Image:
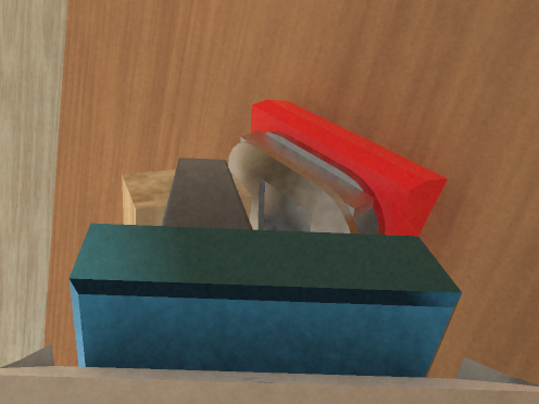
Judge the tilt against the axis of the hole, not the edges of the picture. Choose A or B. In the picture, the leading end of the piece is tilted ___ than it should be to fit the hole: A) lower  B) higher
A
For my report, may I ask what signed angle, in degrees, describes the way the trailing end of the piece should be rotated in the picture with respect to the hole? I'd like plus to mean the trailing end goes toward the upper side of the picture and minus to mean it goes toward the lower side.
-17°
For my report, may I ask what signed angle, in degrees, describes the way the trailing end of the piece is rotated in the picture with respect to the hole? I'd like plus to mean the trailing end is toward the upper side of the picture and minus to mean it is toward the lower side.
+17°
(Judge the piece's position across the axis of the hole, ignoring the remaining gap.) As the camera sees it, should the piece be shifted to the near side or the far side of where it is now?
the near side
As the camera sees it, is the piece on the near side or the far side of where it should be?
the far side
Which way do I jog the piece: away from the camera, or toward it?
toward
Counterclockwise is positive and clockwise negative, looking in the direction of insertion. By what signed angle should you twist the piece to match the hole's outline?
-5°
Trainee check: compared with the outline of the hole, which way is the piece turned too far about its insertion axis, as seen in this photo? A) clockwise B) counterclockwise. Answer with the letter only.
B
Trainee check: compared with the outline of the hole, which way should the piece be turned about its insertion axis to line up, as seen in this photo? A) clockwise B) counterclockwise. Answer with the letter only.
A
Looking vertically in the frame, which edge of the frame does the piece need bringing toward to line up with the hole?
The bottom edge
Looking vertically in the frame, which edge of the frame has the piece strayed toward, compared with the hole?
The top edge
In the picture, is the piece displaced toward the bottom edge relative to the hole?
No
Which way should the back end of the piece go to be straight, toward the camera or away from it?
Toward the camera, by 5°.
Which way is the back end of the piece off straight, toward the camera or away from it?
Away from the camera, by 5°.
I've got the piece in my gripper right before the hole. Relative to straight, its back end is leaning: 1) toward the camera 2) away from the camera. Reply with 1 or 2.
2
